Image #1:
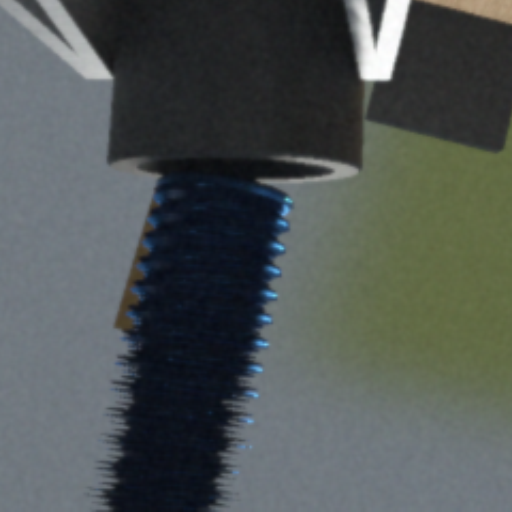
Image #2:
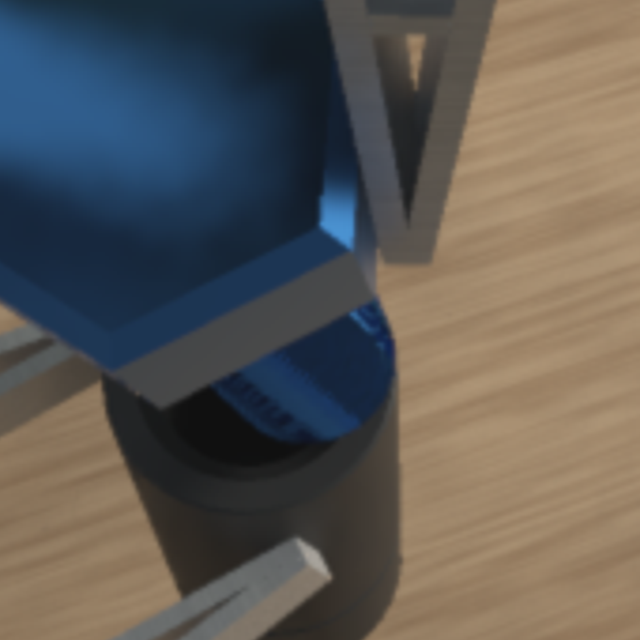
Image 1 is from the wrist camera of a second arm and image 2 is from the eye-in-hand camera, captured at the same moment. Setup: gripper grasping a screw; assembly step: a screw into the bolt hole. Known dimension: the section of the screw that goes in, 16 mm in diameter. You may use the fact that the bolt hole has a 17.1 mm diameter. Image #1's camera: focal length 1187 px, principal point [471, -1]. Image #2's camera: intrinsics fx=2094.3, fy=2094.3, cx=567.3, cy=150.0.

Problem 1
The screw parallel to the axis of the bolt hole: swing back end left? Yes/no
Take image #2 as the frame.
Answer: no

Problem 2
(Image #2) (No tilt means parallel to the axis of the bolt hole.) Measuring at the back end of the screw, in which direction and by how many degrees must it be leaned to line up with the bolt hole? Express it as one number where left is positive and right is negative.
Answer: -6°

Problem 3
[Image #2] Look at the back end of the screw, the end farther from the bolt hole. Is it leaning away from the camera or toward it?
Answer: Toward it

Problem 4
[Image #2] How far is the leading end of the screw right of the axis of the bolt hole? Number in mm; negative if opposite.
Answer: 5.7

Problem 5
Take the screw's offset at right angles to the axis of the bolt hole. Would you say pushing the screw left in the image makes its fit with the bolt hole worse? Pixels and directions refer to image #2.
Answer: No

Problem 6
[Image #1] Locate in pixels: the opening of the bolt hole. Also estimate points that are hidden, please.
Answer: [237, 170]

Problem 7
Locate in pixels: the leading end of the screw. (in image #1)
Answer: [226, 189]

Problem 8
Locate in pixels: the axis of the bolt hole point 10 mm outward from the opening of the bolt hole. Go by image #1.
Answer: [232, 264]

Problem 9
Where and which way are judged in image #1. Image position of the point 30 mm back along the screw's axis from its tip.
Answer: [167, 475]

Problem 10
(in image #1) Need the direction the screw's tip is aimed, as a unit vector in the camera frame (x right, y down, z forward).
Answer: [0.12, -0.91, 0.39]

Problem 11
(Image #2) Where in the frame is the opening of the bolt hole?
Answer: [250, 370]

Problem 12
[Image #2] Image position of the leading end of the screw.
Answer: [312, 359]

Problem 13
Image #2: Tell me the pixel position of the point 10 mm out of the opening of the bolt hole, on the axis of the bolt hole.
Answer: [242, 331]

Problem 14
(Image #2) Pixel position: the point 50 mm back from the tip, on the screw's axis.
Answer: [221, 233]

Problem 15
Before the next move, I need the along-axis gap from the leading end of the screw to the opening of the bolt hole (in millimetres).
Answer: 1.5 mm

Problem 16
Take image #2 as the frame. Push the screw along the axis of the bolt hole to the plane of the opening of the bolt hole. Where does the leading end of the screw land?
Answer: [313, 365]

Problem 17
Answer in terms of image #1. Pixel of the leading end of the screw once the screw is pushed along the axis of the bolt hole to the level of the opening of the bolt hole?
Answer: [227, 175]

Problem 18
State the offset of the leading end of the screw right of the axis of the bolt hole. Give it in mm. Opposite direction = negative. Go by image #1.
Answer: -1.0

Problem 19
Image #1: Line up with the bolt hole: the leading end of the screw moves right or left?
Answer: right
